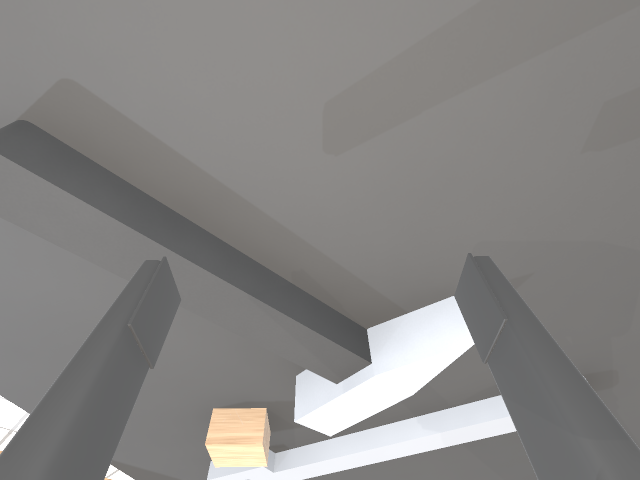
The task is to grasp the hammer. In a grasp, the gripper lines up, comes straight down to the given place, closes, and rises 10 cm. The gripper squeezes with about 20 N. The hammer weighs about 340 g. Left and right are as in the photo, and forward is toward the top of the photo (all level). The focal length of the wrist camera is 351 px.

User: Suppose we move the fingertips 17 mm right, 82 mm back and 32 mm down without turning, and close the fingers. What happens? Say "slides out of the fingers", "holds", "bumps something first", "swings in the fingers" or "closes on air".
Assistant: holds

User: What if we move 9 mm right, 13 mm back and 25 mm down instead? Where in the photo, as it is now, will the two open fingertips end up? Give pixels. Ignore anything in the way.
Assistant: (235, 255) and (453, 252)

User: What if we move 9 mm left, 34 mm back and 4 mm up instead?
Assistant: (167, 369) and (406, 365)

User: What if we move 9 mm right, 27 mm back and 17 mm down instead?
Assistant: (236, 301) and (450, 298)

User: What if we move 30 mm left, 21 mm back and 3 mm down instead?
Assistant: (94, 323) and (339, 320)

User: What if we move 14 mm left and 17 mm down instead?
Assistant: (143, 237) and (392, 234)
